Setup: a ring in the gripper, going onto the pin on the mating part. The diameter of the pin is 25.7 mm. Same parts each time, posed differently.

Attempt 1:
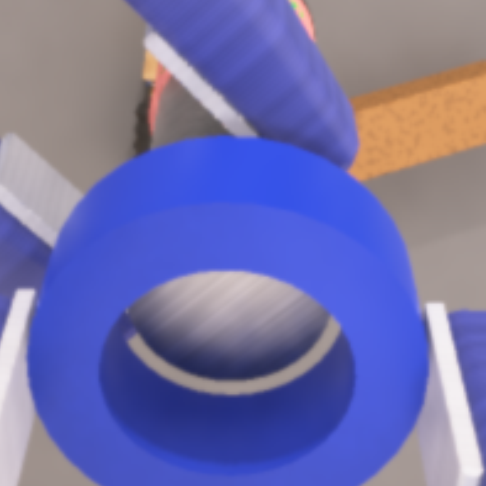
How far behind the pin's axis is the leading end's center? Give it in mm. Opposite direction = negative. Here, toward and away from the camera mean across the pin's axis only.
0

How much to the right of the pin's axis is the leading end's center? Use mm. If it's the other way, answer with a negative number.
0

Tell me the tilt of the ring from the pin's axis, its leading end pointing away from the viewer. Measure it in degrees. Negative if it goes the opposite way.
0
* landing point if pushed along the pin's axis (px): (229, 299)

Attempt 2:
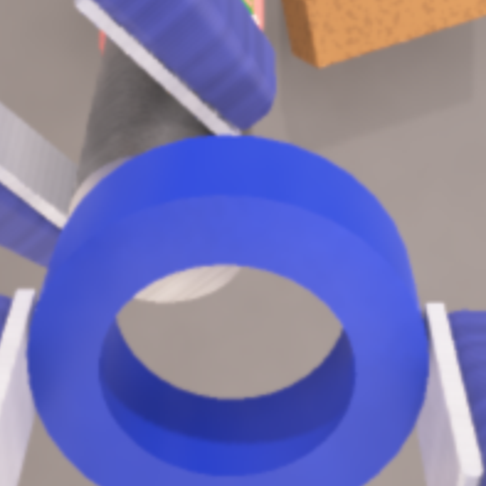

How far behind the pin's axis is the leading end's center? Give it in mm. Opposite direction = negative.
-4

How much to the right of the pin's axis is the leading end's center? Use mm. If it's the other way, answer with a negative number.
10

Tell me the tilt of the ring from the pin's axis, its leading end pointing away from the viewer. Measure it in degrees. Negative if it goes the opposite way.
9
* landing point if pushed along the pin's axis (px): (233, 213)

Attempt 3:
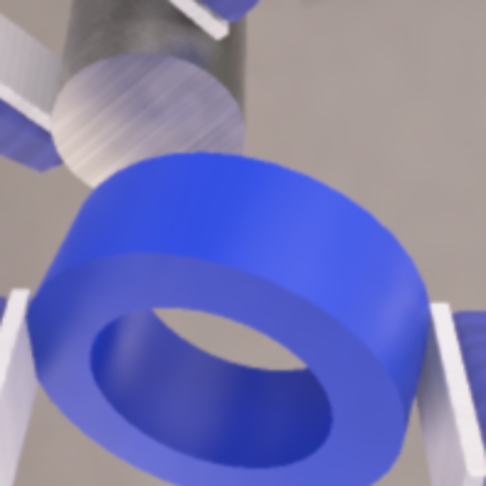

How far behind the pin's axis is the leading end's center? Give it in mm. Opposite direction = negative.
4

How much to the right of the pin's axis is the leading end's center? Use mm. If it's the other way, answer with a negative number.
14

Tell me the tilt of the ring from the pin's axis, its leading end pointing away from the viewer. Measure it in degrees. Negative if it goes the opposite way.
-2
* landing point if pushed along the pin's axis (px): (248, 161)

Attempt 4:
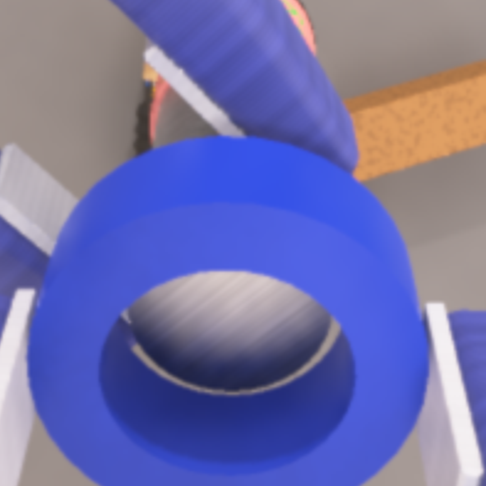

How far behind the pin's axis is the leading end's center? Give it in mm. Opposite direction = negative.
-1

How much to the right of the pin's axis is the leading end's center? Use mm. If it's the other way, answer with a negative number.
0

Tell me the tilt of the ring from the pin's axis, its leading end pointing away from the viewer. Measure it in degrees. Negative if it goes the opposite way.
0
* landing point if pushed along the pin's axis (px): (229, 301)
